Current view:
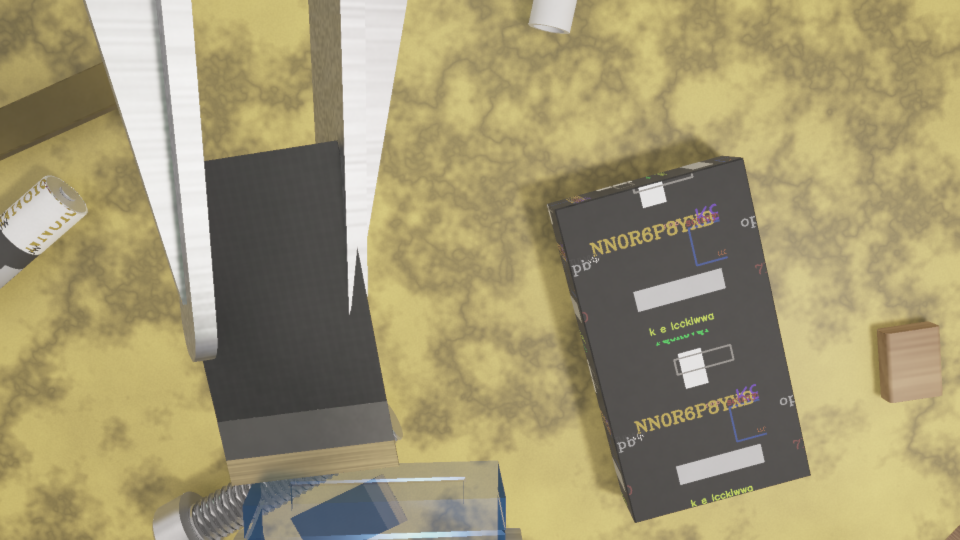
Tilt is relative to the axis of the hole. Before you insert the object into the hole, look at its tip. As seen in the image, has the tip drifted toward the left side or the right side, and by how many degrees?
The right side, 9 degrees
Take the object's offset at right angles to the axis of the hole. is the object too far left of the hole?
yes
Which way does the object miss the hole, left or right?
left
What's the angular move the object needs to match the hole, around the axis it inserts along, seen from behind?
7 degrees counterclockwise
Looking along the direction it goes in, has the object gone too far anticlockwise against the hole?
No
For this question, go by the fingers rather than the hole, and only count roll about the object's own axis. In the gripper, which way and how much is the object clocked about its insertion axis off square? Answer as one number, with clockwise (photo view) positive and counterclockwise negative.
32°
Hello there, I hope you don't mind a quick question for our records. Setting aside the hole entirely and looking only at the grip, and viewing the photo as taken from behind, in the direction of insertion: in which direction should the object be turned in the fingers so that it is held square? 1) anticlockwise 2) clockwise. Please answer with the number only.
1
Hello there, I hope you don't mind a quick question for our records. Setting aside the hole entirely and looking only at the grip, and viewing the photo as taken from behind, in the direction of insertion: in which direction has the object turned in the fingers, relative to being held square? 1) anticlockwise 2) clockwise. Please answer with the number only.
2
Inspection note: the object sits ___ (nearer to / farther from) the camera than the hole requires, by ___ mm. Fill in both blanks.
Nearer to, 0.8 mm
